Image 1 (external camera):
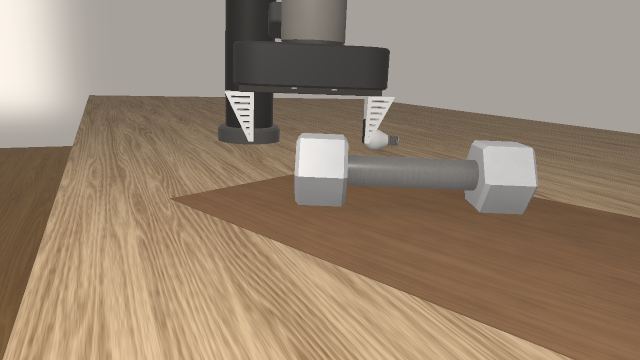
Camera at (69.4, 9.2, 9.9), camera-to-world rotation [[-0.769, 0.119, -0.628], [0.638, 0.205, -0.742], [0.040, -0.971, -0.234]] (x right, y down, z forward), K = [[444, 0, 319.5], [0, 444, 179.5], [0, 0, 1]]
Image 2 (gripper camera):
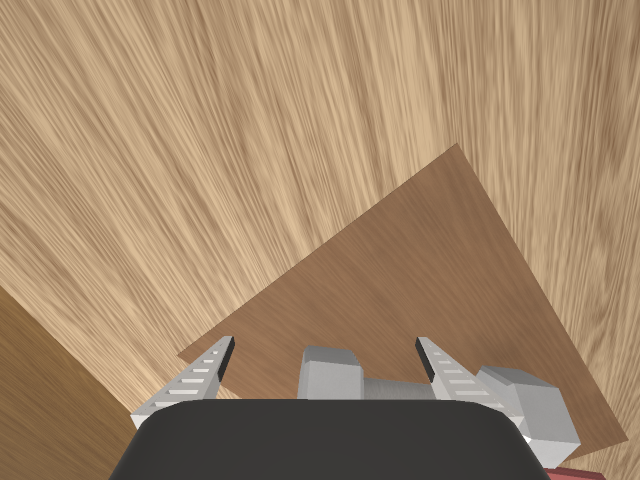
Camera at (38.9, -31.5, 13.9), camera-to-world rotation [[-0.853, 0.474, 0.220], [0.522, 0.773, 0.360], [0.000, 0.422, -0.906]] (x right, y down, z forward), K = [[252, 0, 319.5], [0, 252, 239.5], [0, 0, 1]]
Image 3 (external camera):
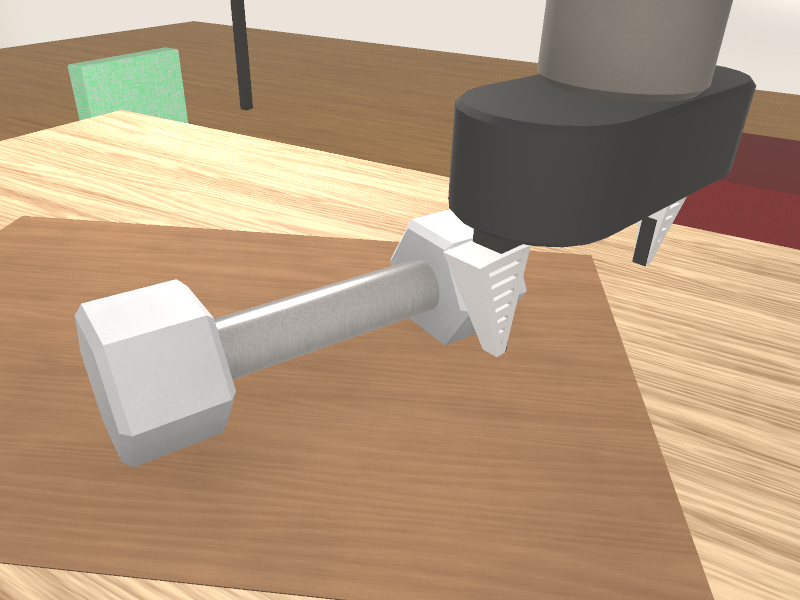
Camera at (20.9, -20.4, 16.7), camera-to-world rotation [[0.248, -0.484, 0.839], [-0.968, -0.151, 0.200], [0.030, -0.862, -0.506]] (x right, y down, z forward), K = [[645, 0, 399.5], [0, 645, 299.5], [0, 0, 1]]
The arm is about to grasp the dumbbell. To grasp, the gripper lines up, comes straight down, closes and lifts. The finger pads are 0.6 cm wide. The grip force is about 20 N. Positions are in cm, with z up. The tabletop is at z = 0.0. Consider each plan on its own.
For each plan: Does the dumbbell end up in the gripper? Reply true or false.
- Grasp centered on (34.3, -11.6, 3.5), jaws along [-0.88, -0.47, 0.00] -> false
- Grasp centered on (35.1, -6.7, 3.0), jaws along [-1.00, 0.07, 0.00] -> false
